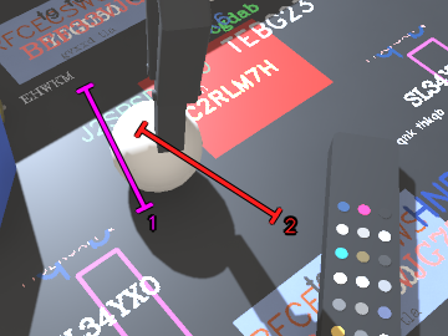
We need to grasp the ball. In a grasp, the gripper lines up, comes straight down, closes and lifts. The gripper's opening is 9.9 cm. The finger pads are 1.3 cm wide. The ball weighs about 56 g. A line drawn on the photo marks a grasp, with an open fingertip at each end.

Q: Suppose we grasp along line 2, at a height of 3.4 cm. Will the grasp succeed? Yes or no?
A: No
